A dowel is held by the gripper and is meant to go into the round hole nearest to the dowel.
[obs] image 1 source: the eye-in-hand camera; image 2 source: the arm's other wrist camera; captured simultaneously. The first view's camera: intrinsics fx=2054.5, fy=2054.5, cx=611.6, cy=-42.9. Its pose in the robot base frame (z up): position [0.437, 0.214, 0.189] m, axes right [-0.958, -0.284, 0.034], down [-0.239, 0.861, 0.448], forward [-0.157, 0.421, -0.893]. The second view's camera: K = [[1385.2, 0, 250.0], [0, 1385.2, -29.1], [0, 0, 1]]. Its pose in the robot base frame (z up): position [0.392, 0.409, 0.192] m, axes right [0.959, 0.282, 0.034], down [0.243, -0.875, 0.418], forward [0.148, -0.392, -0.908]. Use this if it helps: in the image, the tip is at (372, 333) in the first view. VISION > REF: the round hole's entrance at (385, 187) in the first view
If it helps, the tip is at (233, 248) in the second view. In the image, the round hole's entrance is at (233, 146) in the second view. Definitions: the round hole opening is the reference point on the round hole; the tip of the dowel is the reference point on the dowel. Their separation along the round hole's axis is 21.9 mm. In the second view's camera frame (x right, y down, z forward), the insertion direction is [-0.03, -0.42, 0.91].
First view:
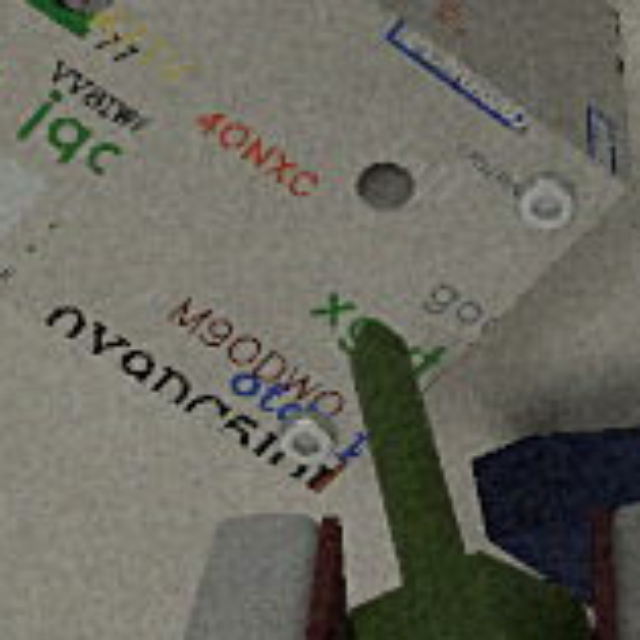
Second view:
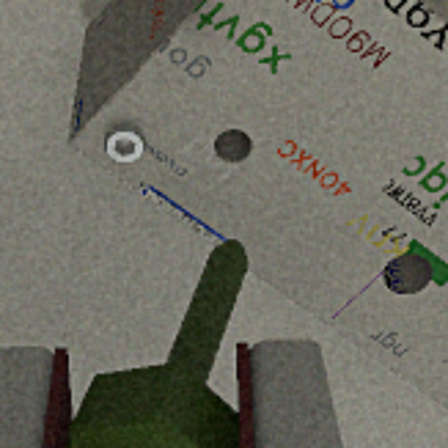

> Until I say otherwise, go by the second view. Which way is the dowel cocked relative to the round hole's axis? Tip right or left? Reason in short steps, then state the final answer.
Tip at (233, 248)
30 mm back along its center line: (171, 411)
If it were straight, that would be at (240, 428)
The difference has a component of 68.9 px left
At about 10.03 px/mm, that's 68.9 / 10.03 = 6.9 mm
Its back end leans asin(6.9 / 30) = 13° that way, so its tip points right
Answer: Right

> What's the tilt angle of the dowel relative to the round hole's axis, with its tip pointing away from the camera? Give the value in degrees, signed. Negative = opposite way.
3

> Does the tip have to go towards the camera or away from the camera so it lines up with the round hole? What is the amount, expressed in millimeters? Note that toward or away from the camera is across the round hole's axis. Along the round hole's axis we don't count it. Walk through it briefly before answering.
The second view: tip at (233, 248), round hole at (233, 146)
The first view: tip at (372, 333), round hole at (385, 187)
Let g be the gap along the axis, d the offset away from the second view's camera, and s the offset to the right in the second view
s ≈ -0.4 mm
In the second view it looks 12.0 mm out along the axis: 0.53 g + 0.85 d = 12.0
In the first view it looks 11.5 mm out along the axis: 0.55 g - 0.82 d + 0.15 s = 11.5
Solving: g = 21.8 mm, d = 0.5 mm
Answer: Towards, 0.5 mm
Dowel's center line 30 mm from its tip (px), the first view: (447, 615)
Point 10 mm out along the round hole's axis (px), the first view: (378, 252)
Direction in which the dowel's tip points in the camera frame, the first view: [-0.26, -0.48, 0.84]
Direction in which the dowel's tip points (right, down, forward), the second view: [0.20, -0.36, 0.91]
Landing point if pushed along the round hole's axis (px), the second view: (229, 149)
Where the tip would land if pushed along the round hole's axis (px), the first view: (390, 183)

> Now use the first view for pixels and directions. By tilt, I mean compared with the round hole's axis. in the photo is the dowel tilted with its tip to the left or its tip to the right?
left

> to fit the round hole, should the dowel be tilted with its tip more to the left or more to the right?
right
